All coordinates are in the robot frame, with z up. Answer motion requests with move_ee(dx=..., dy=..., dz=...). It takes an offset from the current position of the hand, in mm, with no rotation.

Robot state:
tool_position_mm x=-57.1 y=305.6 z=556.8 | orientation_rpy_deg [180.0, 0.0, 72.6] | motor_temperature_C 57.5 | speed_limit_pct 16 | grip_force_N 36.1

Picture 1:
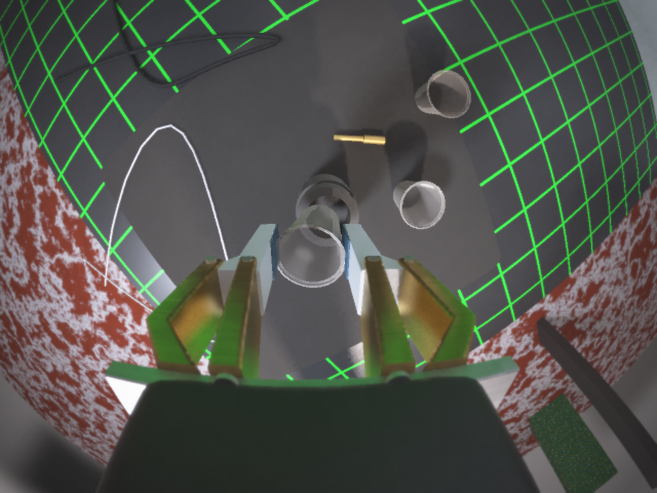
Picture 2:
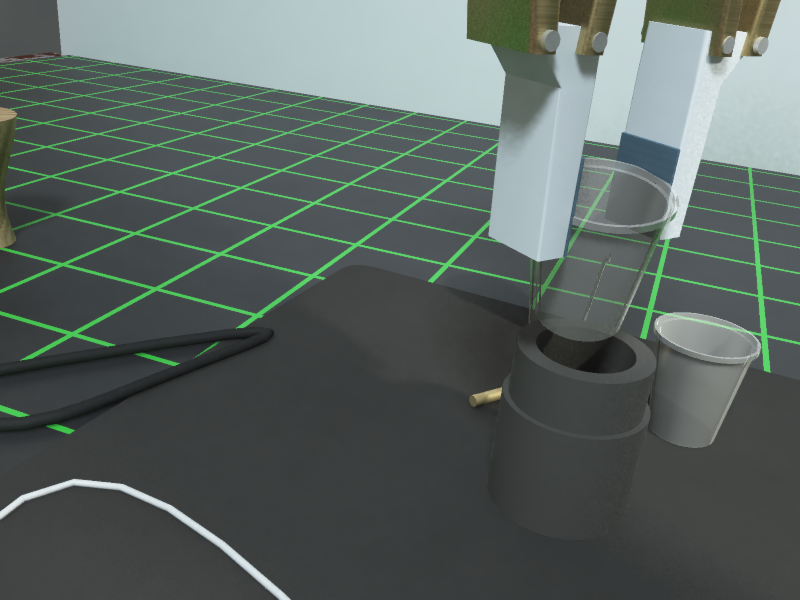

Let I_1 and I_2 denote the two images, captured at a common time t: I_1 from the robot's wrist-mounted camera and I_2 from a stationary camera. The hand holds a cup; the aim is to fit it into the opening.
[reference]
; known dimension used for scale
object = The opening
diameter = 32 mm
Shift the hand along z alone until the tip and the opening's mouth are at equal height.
move_ee(dx=0.0, dy=0.0, dz=-13.4)

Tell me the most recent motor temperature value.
57.5 C
